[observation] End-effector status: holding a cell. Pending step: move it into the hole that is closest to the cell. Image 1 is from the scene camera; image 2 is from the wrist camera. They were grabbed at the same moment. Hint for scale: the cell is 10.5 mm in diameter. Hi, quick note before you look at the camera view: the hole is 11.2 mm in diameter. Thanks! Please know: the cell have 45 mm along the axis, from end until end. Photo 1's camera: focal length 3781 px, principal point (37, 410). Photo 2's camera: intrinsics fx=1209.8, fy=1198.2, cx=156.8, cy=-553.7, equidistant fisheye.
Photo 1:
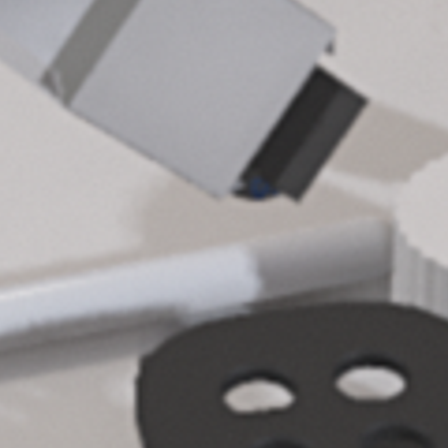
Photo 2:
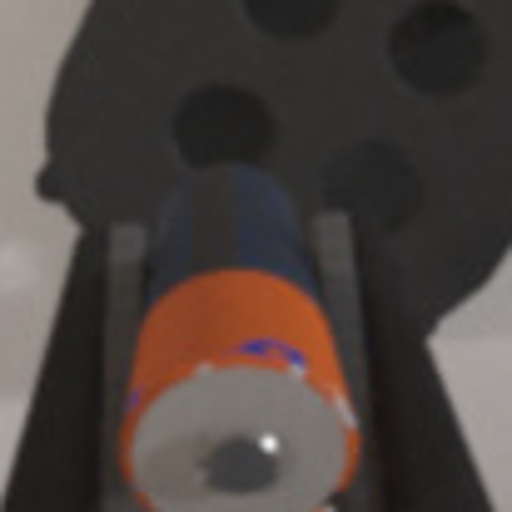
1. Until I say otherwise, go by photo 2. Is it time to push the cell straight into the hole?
Yes. It's lined up and straight, so guide it straight in.
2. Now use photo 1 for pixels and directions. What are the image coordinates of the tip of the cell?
(257, 182)
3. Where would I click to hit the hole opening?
(258, 388)
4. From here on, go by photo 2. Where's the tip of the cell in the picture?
(228, 223)
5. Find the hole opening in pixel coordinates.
(223, 133)
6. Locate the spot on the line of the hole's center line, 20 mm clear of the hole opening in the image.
(225, 170)
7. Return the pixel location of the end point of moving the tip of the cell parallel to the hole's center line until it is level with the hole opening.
(223, 133)
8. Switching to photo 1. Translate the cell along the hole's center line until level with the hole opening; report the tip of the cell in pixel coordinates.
(258, 388)
